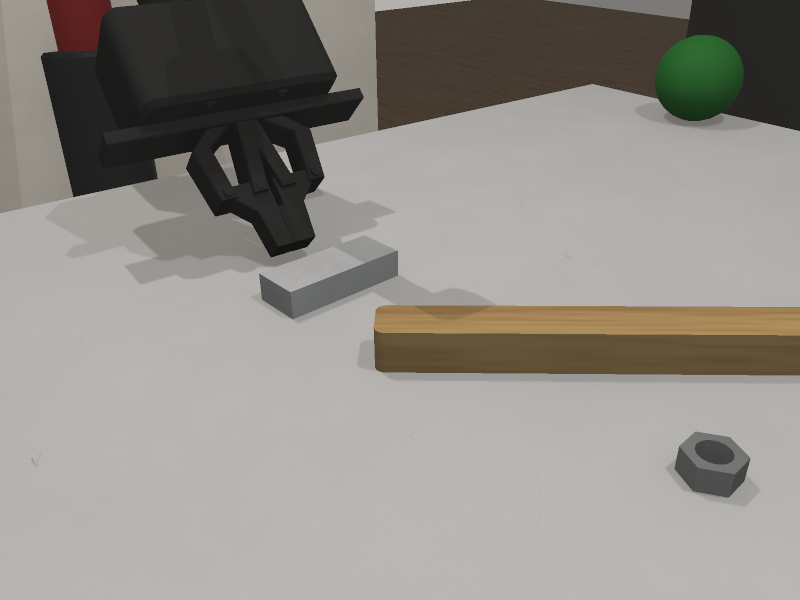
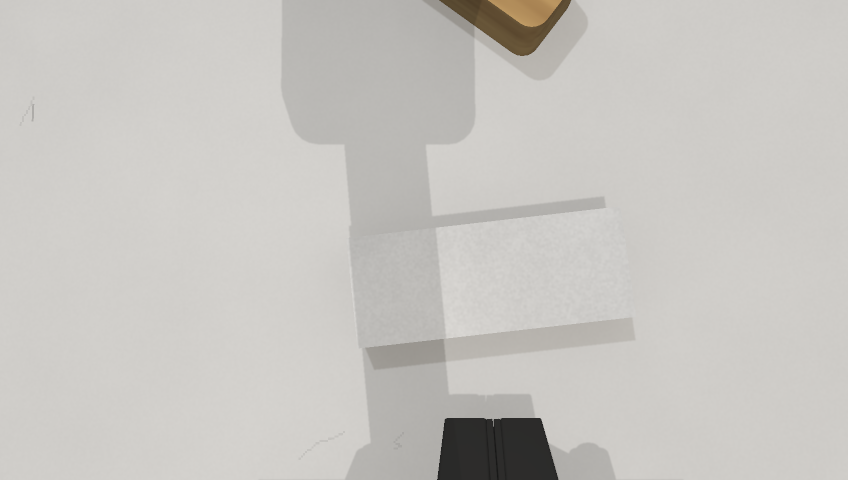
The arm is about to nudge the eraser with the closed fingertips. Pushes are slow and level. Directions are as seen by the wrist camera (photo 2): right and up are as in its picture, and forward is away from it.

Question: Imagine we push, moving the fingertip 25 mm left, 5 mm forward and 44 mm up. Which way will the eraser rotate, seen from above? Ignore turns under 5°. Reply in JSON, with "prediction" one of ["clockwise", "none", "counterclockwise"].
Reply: {"prediction": "clockwise"}

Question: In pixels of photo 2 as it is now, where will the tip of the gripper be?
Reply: (369, 218)

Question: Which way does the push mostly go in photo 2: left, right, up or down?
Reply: up

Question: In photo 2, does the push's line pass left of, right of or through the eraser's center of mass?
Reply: Left of it
